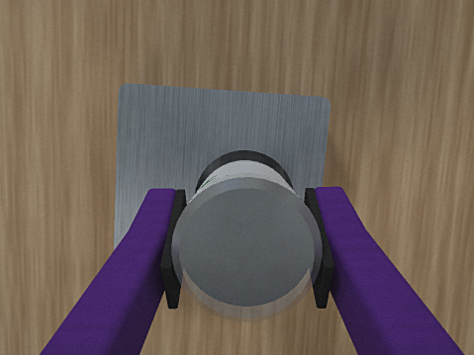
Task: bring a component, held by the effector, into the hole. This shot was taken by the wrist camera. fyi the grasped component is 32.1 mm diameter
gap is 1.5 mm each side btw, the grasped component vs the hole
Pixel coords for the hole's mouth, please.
[244, 200]
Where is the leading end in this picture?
[244, 207]
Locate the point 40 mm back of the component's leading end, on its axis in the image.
[246, 241]
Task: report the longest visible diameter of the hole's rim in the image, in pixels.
100 px
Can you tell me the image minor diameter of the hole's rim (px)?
98 px
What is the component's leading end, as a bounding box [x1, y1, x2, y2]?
[203, 165, 286, 248]
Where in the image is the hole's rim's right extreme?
[294, 200]
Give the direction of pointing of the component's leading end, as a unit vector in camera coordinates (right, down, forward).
[0.03, -0.14, 0.99]
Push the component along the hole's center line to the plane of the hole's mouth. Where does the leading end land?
[244, 204]
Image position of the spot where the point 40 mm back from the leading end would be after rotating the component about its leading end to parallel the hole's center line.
[246, 241]
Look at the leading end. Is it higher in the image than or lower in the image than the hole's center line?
lower
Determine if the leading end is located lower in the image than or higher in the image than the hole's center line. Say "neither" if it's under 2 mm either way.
neither
